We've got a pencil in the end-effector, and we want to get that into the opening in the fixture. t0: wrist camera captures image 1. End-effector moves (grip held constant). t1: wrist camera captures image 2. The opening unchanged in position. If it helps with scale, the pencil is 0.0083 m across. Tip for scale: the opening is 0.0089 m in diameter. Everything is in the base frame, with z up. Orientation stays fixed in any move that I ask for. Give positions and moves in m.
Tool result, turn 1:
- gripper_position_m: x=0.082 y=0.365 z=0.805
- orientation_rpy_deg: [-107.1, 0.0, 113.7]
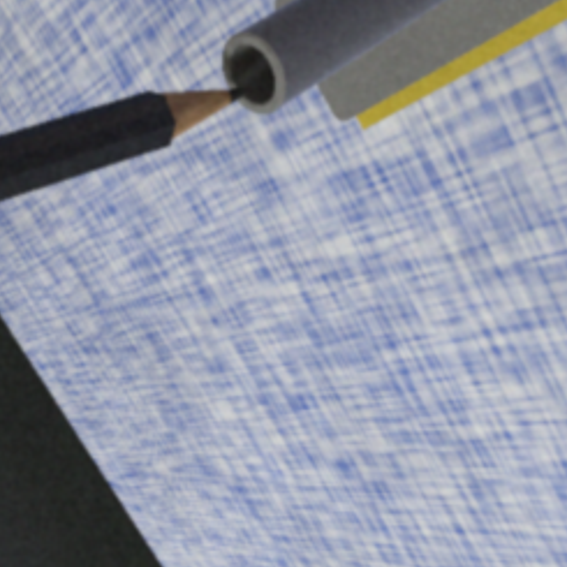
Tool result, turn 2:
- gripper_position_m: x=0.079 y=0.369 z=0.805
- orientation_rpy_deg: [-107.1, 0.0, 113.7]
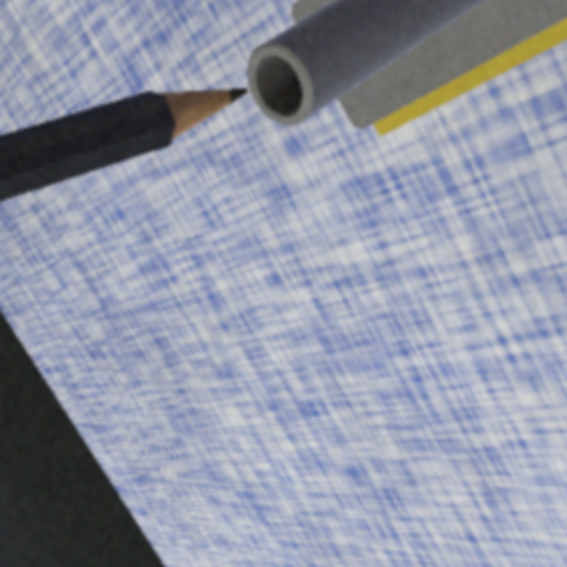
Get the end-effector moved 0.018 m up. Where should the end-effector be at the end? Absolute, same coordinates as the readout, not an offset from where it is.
x=0.079 y=0.369 z=0.823
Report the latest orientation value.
[-107.1, 0.0, 113.7]
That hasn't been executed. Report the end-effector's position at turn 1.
x=0.082 y=0.365 z=0.805
